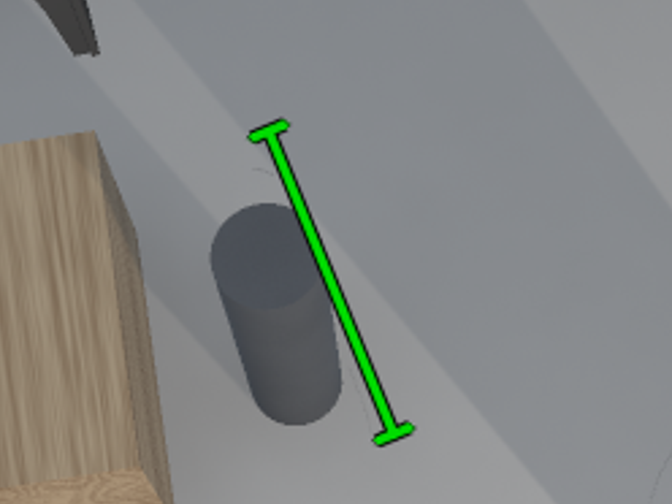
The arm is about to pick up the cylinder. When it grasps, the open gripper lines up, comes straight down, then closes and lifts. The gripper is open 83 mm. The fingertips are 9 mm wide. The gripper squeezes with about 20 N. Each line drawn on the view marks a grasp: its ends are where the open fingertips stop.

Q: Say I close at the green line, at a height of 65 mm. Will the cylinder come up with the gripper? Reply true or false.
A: false
